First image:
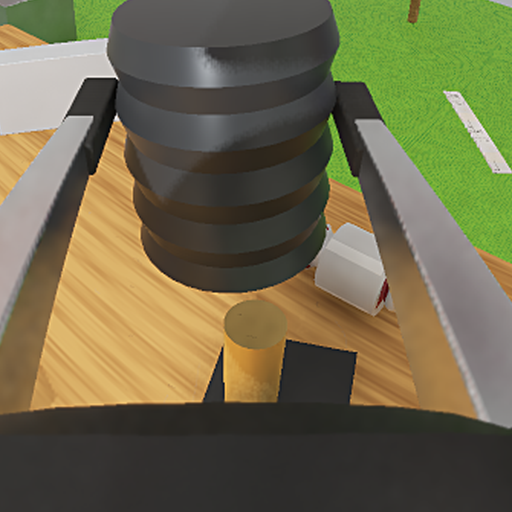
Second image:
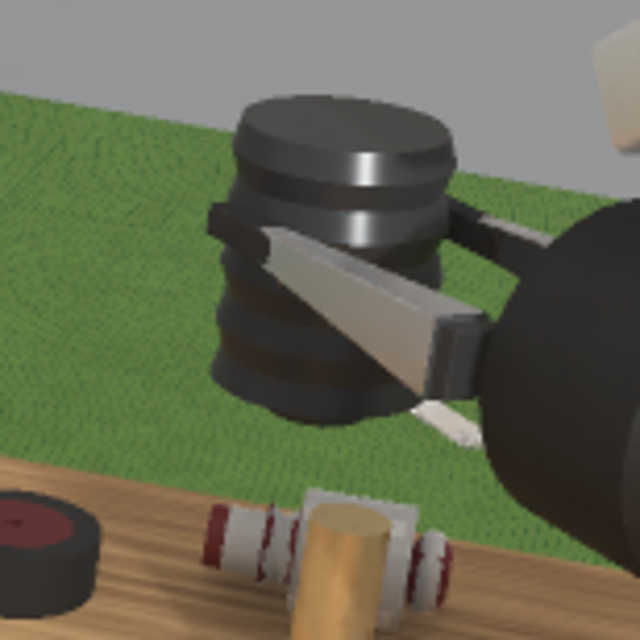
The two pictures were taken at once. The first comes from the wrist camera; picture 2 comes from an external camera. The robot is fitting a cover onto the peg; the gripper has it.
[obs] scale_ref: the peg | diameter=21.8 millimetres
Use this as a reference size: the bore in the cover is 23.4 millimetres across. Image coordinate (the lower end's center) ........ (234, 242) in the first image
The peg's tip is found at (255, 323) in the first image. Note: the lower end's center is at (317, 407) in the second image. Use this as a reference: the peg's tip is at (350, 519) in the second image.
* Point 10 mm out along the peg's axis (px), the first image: (256, 305)
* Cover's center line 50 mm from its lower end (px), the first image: (226, 105)
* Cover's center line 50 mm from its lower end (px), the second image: (336, 226)
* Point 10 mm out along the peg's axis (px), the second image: (356, 483)
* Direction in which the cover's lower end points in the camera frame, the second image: [-0.10, 0.97, 0.24]
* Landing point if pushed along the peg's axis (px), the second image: (302, 503)
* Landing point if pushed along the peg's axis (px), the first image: (233, 296)

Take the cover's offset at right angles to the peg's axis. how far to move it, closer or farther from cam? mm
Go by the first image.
closer, 11.8 mm

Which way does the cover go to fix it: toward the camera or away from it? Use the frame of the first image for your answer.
Toward the camera, 11.8 mm.

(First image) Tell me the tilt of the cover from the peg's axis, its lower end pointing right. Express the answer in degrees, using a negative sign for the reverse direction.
4
